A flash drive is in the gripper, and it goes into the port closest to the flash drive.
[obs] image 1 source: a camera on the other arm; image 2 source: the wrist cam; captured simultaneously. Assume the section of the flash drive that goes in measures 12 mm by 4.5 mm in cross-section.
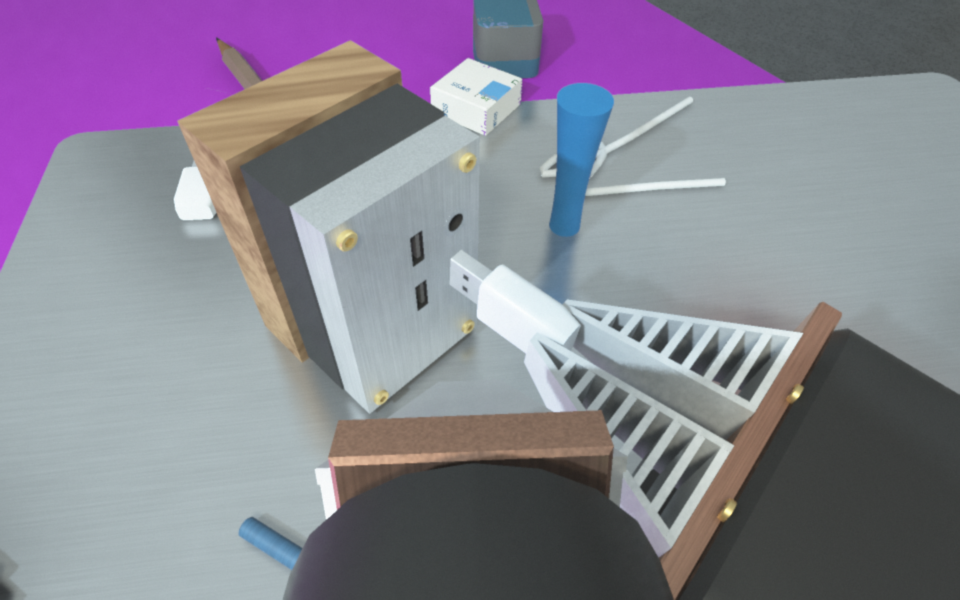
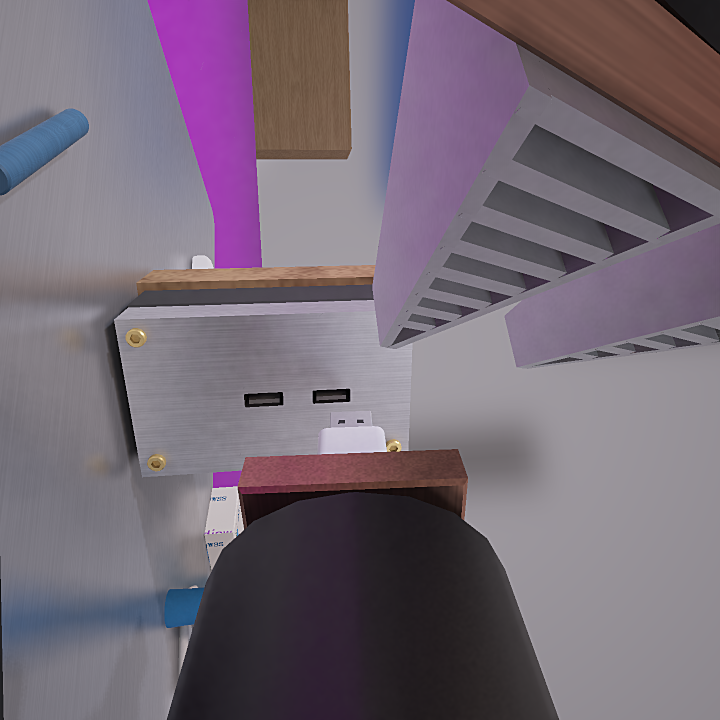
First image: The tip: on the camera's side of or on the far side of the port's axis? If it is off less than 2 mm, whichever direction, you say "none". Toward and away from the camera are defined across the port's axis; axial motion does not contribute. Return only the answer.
camera's side
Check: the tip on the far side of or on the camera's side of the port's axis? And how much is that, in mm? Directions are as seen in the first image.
camera's side, 3.9 mm
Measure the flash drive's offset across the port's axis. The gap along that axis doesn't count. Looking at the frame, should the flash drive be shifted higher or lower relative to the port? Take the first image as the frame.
Lower
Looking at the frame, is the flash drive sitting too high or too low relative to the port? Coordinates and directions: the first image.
Too high
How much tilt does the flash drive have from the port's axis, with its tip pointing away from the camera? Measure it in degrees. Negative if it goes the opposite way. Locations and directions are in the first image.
-7
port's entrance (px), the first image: [417, 249]
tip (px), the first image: [454, 267]
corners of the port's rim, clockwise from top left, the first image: [409, 238], [422, 230], [424, 259], [412, 267]
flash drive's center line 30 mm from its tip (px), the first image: [542, 329]
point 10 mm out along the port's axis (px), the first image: [441, 267]
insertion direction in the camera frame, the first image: [-0.72, -0.55, 0.43]
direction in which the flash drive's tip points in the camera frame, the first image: [-0.77, -0.55, 0.31]
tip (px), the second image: [350, 417]
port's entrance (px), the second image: [331, 396]
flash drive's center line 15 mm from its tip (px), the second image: [351, 447]
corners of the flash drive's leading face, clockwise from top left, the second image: [330, 411], [371, 410], [371, 423], [330, 424]
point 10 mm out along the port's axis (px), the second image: [333, 409]
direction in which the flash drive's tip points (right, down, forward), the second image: [-0.03, -0.44, 0.90]
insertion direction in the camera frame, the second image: [-0.12, -0.35, 0.93]
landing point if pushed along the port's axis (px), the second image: [345, 395]
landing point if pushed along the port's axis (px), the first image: [416, 238]
